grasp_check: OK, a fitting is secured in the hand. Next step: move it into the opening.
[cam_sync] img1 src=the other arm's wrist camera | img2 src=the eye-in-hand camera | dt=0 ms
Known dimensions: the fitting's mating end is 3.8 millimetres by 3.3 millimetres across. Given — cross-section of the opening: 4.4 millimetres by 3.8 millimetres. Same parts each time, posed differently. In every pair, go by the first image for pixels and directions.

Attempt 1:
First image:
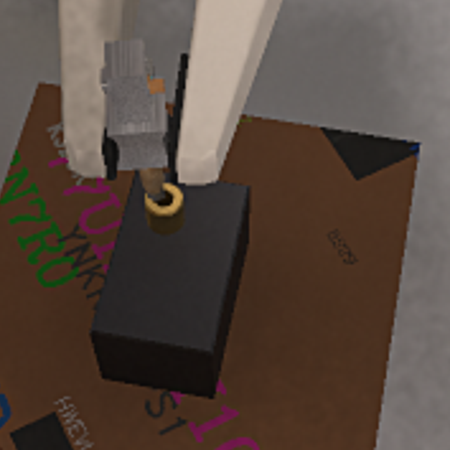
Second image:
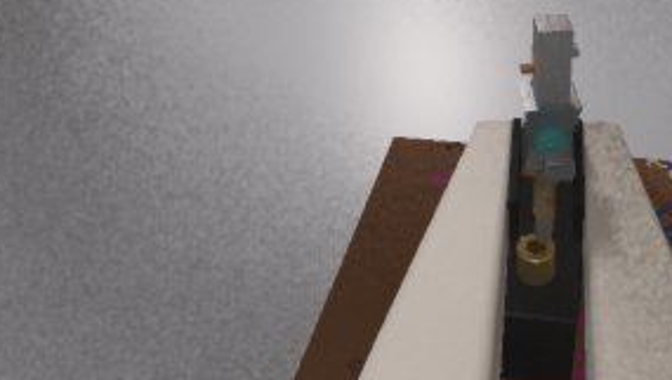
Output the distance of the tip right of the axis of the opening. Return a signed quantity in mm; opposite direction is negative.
-1
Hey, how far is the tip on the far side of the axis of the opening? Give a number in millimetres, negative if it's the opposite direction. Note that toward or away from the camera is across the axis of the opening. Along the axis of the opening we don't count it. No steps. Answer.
0
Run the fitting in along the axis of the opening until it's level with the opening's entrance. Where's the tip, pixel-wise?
(157, 199)

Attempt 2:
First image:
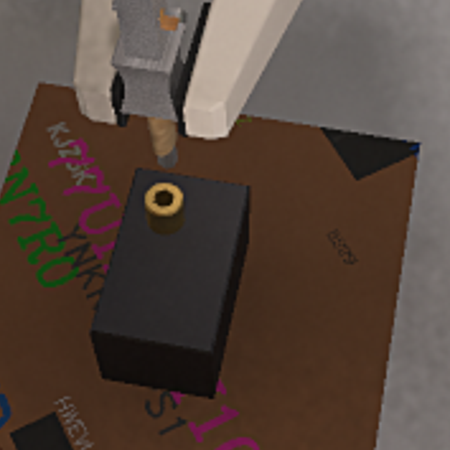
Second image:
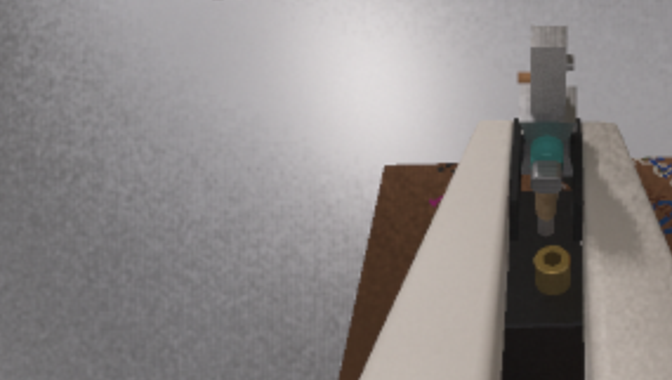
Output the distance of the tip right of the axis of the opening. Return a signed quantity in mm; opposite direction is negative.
2
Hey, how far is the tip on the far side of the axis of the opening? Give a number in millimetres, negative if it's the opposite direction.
1
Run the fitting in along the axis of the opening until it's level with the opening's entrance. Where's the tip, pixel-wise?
(171, 192)

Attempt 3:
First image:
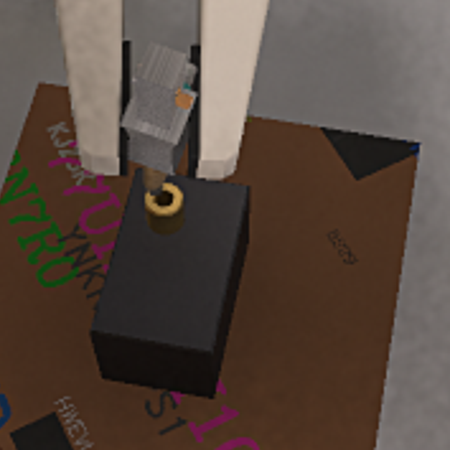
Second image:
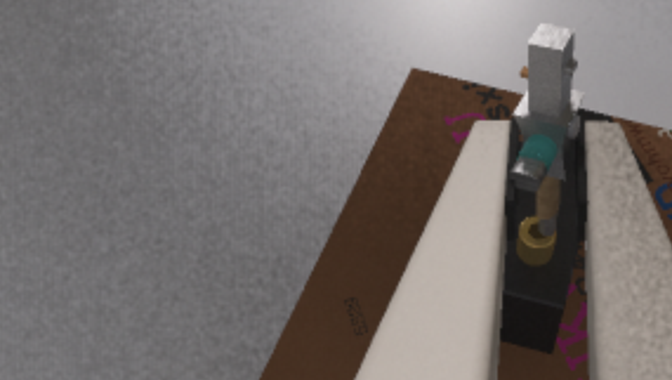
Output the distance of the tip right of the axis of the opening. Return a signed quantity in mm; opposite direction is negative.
-2
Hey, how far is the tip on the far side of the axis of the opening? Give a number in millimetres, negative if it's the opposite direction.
1
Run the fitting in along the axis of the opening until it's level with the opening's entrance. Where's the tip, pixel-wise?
(155, 193)

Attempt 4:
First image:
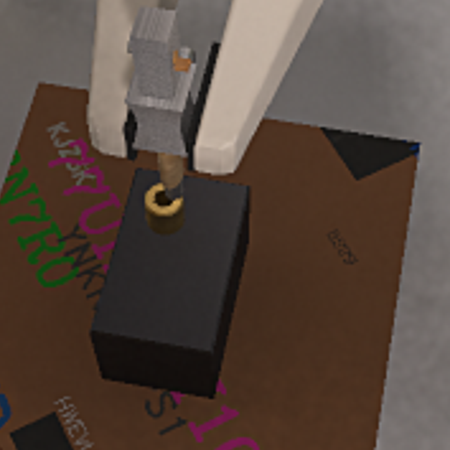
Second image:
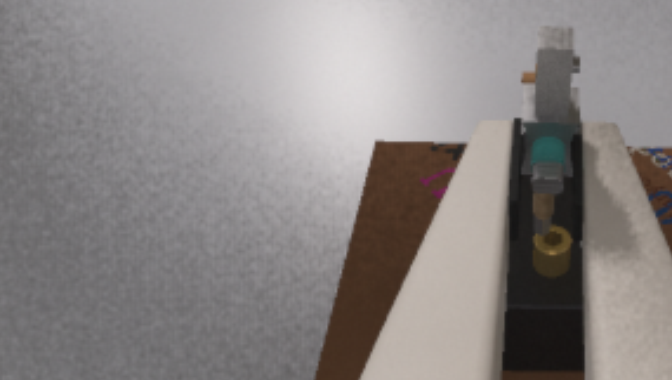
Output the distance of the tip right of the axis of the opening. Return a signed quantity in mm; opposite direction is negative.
2
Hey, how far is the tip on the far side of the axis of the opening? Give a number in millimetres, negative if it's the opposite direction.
-1
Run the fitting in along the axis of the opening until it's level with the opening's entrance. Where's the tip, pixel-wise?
(175, 200)

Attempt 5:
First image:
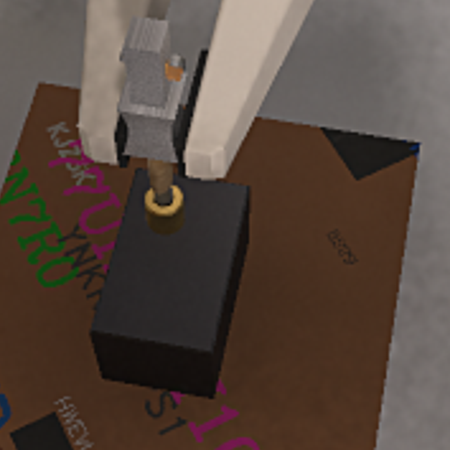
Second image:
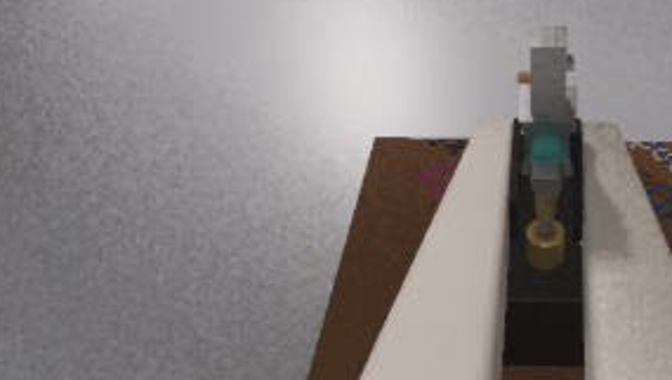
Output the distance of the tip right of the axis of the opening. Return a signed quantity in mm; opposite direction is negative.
0
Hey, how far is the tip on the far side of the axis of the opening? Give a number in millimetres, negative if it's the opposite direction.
0
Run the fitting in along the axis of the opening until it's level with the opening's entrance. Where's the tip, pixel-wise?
(163, 198)
